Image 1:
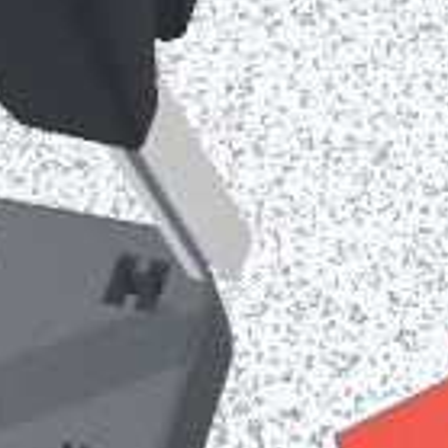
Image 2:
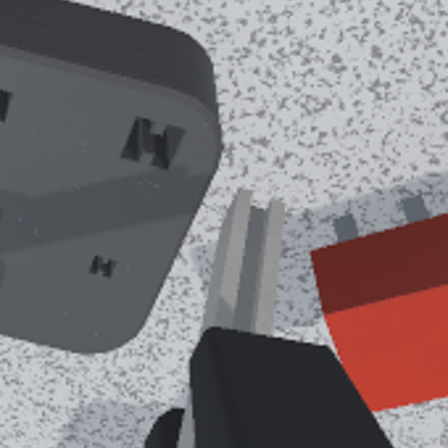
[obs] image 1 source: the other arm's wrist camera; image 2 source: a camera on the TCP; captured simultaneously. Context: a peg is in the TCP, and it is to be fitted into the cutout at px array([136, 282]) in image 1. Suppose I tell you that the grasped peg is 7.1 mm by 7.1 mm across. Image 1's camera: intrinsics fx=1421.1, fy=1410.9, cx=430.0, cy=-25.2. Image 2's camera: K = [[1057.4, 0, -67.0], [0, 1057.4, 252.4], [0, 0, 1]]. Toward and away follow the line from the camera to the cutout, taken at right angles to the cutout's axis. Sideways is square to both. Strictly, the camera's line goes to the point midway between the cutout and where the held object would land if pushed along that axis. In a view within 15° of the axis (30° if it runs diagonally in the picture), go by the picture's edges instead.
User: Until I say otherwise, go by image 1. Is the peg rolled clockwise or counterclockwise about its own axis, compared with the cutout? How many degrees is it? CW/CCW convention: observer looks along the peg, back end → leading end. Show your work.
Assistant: Across its leading end, its midline runs from (199, 255) to (246, 260)
Matched to the cutout, that would run from (199, 255) to (246, 260)
So it's rolled about 0°
=> 0 degrees

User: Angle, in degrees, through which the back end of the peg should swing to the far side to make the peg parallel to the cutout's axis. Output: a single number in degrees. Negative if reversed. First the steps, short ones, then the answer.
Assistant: Leading end at (222, 258)
20 mm back along its center line: (173, 176)
If it were straight, that would be at (198, 188)
The difference has a component of 22.4 px to the far side
At about 6.8 px/mm, that's 22.4 / 6.8 = 3.3 mm
Its back end leans asin(3.3 / 20) = 9° that way, so its leading end points to the near side
=> -9

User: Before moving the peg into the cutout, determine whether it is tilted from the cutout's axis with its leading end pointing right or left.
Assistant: right

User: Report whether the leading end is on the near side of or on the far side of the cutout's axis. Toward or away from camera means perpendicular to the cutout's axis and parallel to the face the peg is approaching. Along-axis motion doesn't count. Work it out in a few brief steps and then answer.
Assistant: Image 1: leading end at (222, 258), cutout at (136, 282)
Image 2: leading end at (252, 214), cutout at (152, 144)
Let g be the gap along the axis, d the offset away from image 1's camera, and s the offset to the right in image 1
s ≈ 12.1 mm
In image 1 it looks -2.3 mm out along the axis: 0.47 g + 0.88 d - 0.05 s = -2.3
In image 2 it looks 11.0 mm out along the axis: 0.54 g - 0.8 d - 0.25 s = 11.0
Solving: g = 12.9 mm, d = -8.8 mm
=> near side

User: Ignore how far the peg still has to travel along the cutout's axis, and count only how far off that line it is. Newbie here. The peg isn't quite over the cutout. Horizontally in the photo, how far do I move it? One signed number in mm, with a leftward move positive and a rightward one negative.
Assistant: +12.1 mm
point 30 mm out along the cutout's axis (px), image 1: (90, 183)
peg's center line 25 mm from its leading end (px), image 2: (238, 308)
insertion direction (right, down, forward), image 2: [0.14, -0.62, 0.77]
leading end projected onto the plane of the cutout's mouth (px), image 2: (245, 165)
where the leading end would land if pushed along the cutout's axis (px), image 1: (235, 297)
